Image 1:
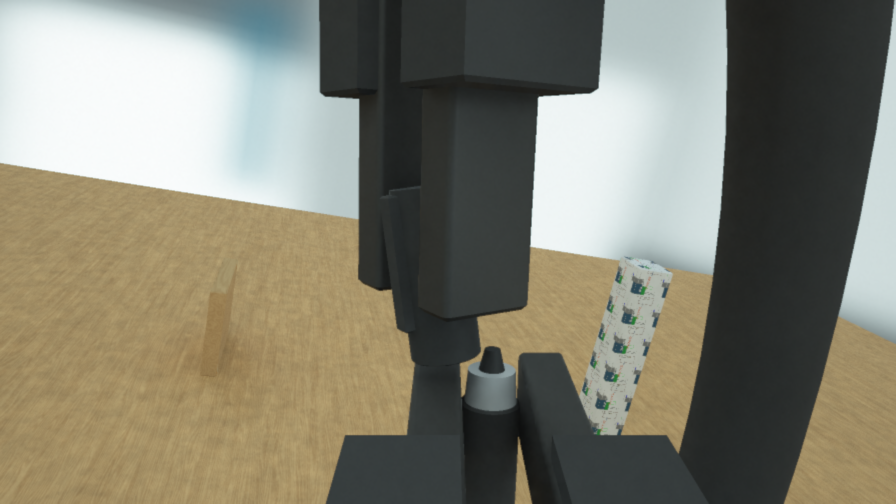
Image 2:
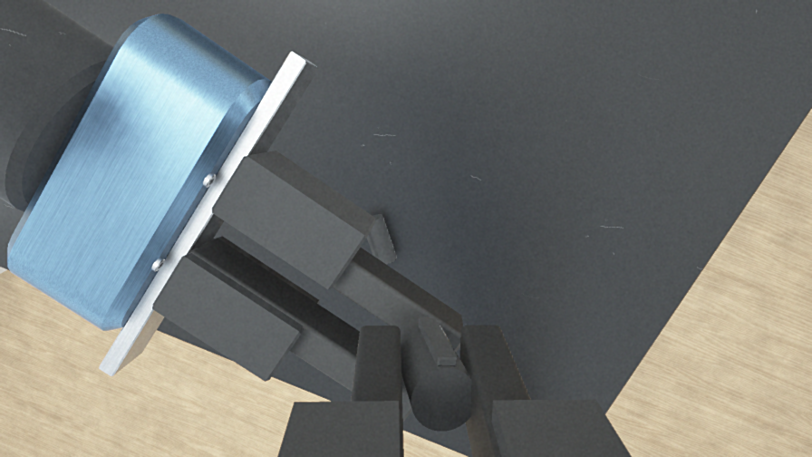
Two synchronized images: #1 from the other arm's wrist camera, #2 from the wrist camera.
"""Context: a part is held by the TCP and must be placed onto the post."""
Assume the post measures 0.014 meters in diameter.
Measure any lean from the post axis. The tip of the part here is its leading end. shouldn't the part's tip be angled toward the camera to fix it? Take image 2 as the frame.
yes

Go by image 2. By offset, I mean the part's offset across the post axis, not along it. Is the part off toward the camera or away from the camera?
toward the camera

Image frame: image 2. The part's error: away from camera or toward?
Toward the camera.

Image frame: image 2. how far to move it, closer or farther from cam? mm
farther, 15.6 mm

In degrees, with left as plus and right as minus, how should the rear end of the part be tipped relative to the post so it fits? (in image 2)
+7°
